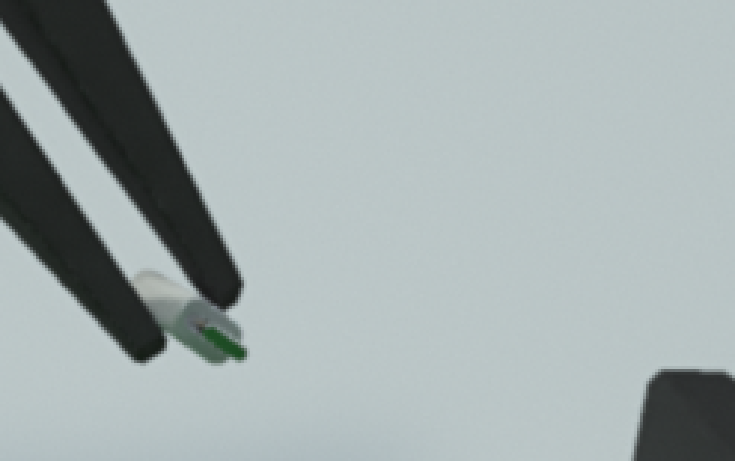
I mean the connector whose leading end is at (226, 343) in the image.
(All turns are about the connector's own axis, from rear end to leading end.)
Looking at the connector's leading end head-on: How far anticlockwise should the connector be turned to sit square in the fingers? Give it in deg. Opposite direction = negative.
-24.3

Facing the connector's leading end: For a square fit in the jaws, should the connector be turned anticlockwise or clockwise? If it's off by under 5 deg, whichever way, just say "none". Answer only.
clockwise

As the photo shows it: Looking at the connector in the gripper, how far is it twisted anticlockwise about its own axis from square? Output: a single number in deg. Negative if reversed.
24.3
